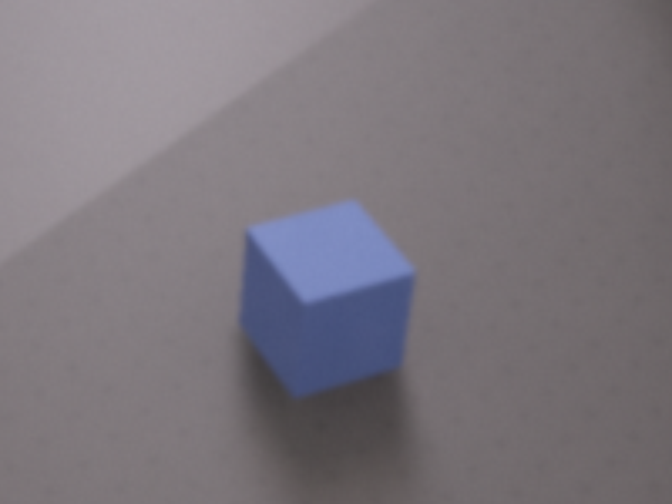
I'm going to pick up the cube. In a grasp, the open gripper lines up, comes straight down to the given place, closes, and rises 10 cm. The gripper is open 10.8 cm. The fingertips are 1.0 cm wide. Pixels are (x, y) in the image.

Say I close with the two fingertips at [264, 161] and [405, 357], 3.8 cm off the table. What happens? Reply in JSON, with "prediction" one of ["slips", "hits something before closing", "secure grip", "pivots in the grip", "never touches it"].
{"prediction": "secure grip"}
